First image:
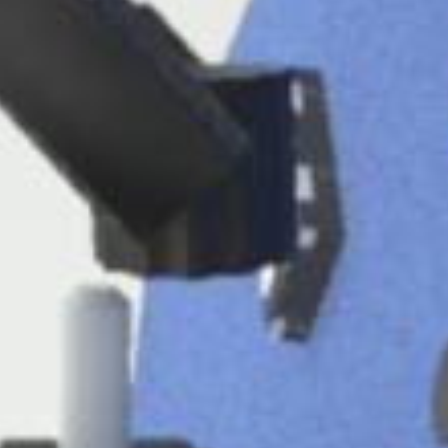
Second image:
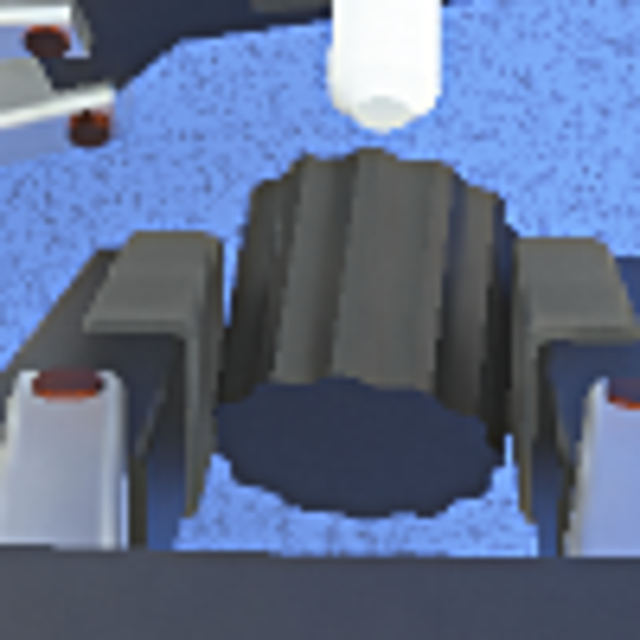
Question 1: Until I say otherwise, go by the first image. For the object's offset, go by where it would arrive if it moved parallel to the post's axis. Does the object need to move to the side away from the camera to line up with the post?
Yes

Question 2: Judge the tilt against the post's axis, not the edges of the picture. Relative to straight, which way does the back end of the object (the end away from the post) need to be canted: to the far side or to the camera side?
Far side

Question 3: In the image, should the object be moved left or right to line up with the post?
Left

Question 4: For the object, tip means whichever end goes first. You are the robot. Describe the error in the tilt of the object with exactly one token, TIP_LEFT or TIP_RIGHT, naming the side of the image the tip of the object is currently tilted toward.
TIP_RIGHT

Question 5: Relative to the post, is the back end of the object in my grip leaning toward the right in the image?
No
